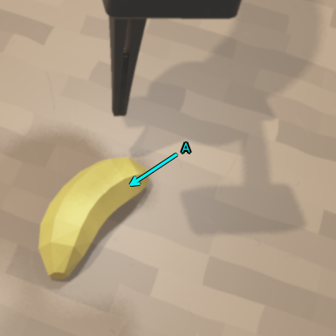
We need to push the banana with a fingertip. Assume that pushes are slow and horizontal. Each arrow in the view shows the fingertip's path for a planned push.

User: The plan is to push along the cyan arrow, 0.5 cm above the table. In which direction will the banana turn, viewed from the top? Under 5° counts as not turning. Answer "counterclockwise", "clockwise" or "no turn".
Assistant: no turn
